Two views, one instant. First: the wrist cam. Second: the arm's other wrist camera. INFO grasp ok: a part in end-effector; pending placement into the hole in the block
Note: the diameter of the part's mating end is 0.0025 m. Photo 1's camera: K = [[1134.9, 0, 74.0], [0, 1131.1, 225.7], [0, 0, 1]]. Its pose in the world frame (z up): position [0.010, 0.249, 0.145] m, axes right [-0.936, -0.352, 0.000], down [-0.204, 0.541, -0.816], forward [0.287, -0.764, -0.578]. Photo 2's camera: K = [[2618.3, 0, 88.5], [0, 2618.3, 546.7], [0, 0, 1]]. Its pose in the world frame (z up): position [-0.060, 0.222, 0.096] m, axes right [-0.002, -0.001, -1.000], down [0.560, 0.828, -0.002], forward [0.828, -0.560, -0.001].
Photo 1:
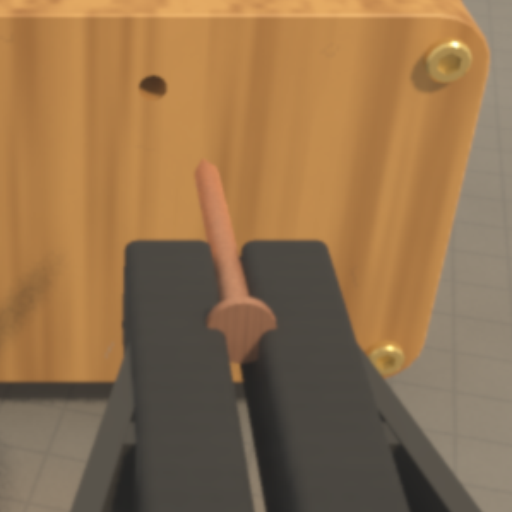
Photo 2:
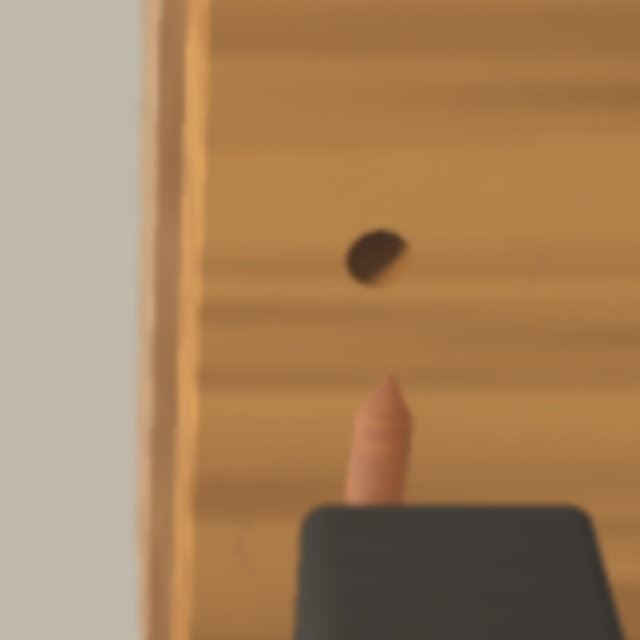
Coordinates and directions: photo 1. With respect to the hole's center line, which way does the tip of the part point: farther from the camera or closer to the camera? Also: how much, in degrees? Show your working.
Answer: If it were straight, the part would be seen about 33° from end-on
It's seen about 24° from end-on
Its tail end leans 33 - 24 = 9° closer to the camera, so its tip points farther from the camera
So: 9 deg farther
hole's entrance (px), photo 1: (152, 88)
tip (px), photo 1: (203, 160)
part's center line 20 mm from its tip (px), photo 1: (222, 247)
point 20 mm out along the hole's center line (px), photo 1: (163, 179)
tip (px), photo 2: (390, 376)
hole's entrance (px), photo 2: (378, 259)
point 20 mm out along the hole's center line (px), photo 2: (418, 473)
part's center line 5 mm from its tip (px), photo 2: (382, 437)
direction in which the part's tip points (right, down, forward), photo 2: [0.16, -0.58, 0.80]
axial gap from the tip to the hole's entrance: 18.4 mm
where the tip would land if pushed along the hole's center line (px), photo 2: (356, 186)
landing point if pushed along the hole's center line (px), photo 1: (188, 77)

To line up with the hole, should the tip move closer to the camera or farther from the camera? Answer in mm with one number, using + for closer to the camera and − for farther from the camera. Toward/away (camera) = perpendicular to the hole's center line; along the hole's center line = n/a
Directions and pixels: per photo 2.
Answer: -4.4

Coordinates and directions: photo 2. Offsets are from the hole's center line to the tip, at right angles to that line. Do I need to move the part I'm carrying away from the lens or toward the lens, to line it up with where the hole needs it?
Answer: I need to move it away from the lens.
